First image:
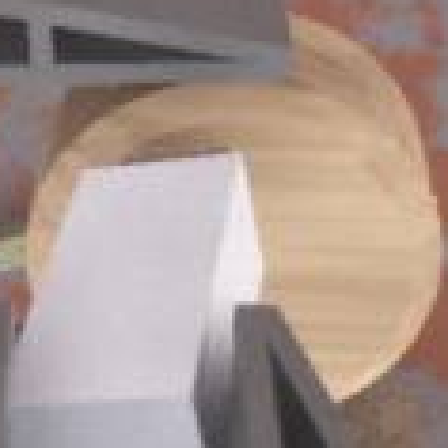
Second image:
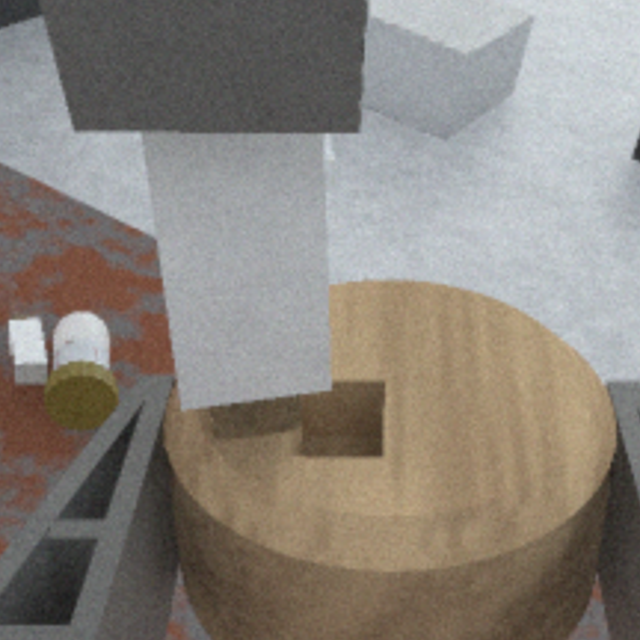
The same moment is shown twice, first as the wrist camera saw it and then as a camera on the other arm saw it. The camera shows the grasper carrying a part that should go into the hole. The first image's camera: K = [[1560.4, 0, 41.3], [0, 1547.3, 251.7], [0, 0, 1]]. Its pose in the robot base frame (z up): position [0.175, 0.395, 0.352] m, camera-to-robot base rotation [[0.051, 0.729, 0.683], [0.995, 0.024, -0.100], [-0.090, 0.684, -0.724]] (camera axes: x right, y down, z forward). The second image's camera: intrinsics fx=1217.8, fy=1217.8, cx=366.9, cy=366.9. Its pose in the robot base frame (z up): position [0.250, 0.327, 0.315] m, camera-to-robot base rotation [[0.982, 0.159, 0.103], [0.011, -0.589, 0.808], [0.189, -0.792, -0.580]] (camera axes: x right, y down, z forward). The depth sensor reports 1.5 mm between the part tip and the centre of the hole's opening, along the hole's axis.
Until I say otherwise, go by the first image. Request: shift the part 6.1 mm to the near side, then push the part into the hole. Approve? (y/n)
No. That move goes the wrong way. Tilt the part's back end 6 degrees right, pivoting on its tip. Roll it 12 degrees clockwise, as seen from its back end. Shift the part 6.1 mm to the far side. Then guide it straight in.
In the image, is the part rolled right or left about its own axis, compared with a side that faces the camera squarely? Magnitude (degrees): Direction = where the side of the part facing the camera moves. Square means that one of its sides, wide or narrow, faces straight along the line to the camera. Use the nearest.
left, 24 degrees
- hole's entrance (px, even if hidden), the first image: [179, 241]
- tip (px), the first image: [182, 183]
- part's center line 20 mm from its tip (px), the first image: [142, 335]
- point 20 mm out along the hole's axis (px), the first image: [172, 398]
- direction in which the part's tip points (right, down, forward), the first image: [0.20, -0.53, 0.82]
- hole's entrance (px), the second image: [339, 417]
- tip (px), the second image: [251, 398]
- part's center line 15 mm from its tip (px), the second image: [235, 220]
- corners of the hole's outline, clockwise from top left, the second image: [299, 380], [384, 381], [383, 458], [291, 456]
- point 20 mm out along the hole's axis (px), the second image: [334, 156]
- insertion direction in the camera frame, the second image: [0.00, 0.81, 0.59]
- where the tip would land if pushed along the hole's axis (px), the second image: [252, 415]
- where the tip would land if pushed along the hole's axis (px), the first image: [183, 173]
